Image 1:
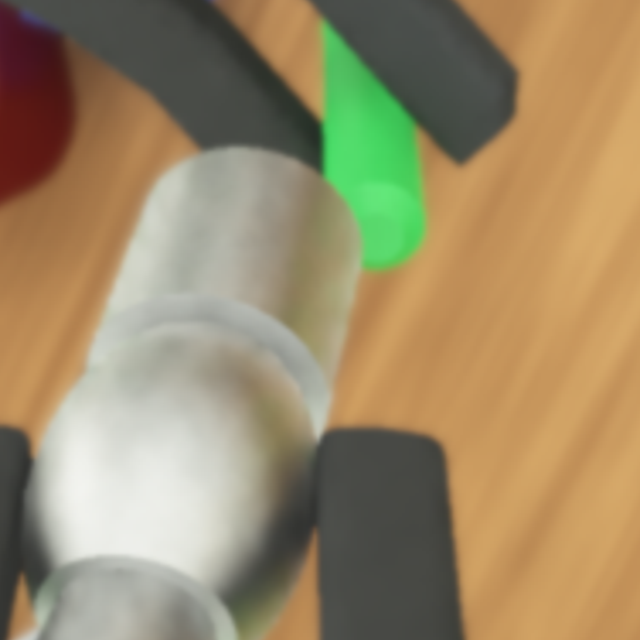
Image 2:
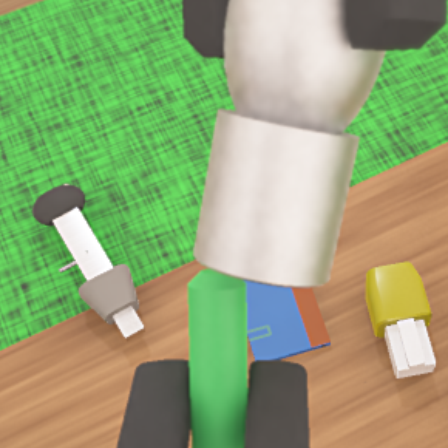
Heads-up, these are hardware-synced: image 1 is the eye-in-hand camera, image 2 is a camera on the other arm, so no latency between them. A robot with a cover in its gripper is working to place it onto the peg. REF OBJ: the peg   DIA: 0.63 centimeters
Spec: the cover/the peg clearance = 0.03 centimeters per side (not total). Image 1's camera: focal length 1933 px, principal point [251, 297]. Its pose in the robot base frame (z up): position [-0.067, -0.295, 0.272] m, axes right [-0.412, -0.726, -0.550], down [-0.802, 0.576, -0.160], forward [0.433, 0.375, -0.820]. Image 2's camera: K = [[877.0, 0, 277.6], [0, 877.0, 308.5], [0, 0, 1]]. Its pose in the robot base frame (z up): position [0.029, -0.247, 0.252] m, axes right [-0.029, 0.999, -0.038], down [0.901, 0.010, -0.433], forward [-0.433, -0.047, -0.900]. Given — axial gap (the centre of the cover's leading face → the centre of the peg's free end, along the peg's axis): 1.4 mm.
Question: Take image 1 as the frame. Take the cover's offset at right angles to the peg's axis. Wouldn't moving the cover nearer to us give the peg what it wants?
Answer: No

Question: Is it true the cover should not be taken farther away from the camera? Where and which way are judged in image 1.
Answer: No

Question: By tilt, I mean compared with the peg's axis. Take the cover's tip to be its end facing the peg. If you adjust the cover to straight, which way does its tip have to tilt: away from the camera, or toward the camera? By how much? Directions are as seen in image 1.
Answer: Away from the camera, 7 degrees

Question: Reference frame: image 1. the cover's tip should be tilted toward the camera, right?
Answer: no

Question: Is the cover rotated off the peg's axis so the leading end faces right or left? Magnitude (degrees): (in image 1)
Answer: 9 deg right

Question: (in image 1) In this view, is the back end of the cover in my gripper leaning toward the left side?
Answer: Yes
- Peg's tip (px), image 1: [376, 238]
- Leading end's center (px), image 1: [252, 238]
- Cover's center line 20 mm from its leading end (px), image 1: [186, 459]
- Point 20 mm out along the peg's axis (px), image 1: [388, 425]
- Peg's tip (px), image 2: [216, 271]
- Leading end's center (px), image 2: [261, 268]
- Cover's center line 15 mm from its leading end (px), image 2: [290, 117]
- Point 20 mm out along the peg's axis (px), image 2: [213, 77]
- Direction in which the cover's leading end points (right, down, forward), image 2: [-0.19, 0.95, 0.25]
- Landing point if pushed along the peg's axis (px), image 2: [261, 282]
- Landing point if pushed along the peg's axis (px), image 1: [252, 227]

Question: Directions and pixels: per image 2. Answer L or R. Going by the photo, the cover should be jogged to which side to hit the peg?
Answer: L

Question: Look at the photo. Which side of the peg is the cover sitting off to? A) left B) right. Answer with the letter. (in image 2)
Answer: B
